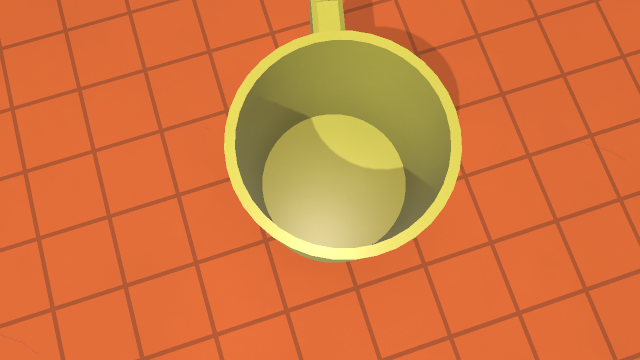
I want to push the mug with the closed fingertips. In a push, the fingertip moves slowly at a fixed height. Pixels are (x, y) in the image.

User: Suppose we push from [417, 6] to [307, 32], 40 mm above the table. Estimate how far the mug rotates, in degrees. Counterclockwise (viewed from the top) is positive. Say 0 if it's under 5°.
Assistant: 23
